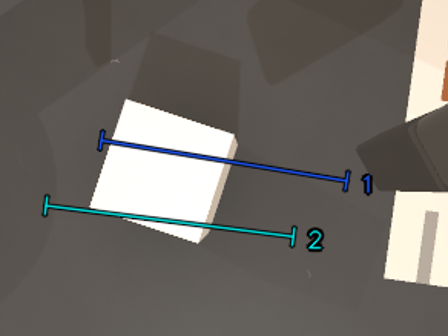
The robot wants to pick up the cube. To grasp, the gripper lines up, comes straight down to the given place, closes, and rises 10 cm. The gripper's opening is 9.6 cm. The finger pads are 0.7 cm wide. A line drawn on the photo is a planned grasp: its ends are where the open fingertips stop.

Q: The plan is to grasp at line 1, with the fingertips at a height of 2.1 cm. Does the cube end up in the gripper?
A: Yes
